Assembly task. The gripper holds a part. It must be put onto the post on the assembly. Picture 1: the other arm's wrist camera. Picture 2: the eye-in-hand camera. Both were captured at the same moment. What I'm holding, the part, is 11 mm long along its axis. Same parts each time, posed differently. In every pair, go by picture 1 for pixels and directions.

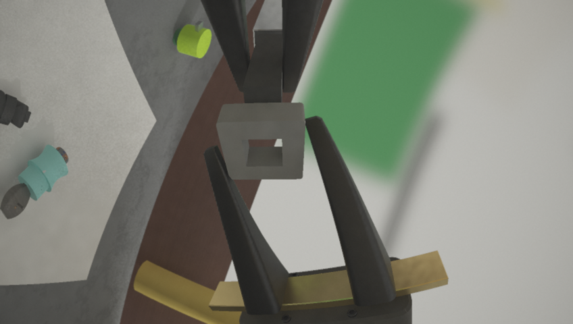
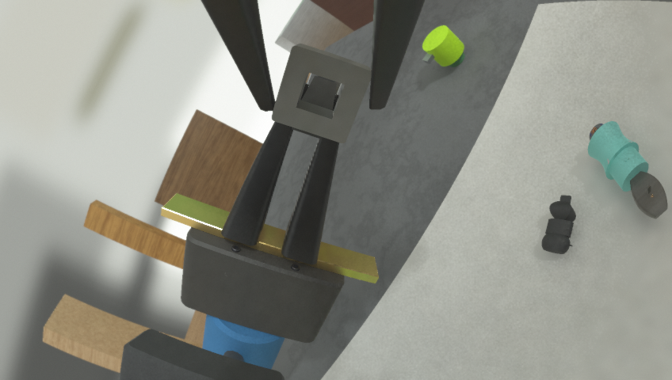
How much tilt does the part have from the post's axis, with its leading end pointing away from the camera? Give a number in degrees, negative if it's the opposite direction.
0

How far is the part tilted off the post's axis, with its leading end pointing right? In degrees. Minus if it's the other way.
-1

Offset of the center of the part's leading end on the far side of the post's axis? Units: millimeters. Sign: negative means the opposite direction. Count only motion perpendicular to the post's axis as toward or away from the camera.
14.3

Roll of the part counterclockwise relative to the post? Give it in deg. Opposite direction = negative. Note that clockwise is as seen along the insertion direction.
1

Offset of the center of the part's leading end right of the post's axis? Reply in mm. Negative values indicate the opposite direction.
2.3
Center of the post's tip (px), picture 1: (262, 102)
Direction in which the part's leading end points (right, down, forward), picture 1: [0.00, -0.73, 0.68]

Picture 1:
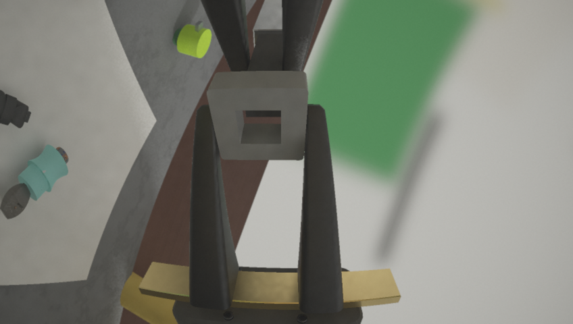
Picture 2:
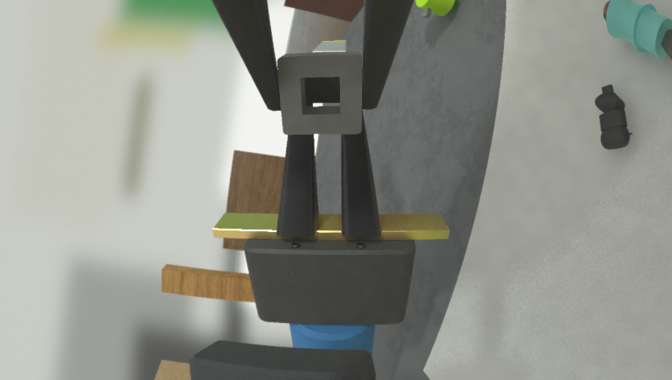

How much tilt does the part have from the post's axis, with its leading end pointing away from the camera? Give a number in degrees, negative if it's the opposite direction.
0

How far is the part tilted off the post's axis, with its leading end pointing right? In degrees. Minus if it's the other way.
0

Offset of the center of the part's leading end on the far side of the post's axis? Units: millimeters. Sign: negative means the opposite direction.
0.0

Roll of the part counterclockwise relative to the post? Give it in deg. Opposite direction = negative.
0

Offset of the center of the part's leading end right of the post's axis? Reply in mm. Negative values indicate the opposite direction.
0.0
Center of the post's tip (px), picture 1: (262, 102)
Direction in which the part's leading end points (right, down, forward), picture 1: [0.01, -0.73, 0.68]

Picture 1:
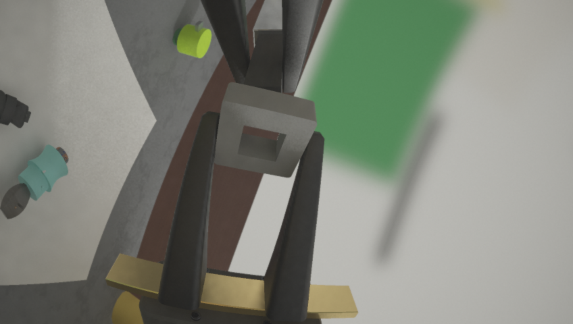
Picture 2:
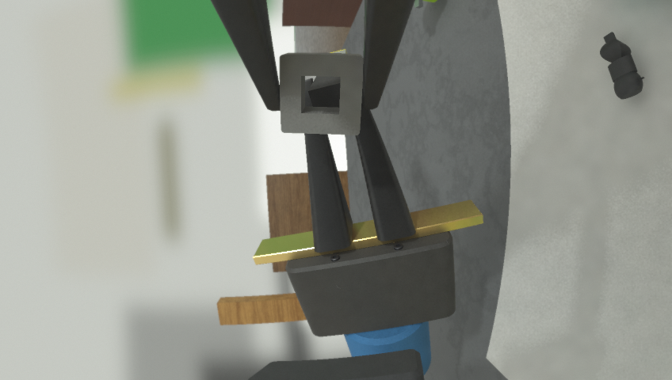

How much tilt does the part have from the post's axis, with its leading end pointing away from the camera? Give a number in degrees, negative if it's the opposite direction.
-2

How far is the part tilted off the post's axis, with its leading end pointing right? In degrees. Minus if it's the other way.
0

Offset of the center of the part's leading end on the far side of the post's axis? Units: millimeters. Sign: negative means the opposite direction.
6.5

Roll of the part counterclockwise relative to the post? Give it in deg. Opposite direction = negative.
-16

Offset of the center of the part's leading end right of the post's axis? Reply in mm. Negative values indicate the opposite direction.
1.2
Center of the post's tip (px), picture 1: (262, 102)
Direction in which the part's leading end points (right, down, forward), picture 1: [0.01, -0.76, 0.66]

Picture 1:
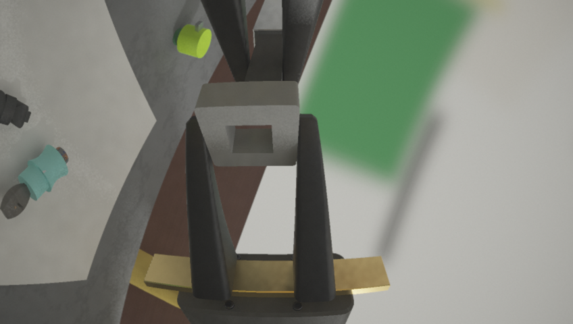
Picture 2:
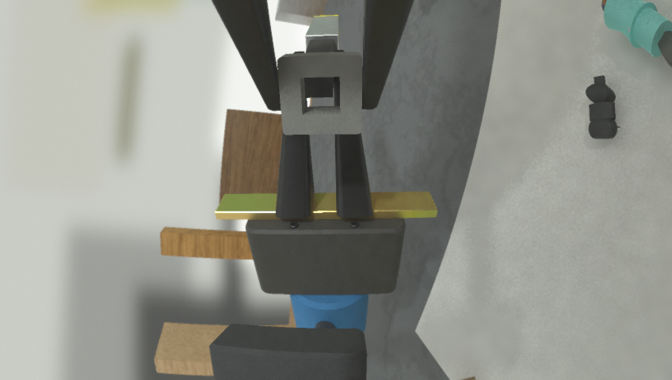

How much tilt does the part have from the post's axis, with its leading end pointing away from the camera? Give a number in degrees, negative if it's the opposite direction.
-8

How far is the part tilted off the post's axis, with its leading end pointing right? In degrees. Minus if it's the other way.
-3

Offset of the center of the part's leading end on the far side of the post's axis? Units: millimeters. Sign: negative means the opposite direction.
0.6

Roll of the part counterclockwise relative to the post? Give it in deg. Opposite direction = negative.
0

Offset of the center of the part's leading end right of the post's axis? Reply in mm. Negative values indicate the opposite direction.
-2.8
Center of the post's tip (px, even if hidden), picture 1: (262, 102)
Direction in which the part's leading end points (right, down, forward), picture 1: [-0.01, -0.83, 0.56]
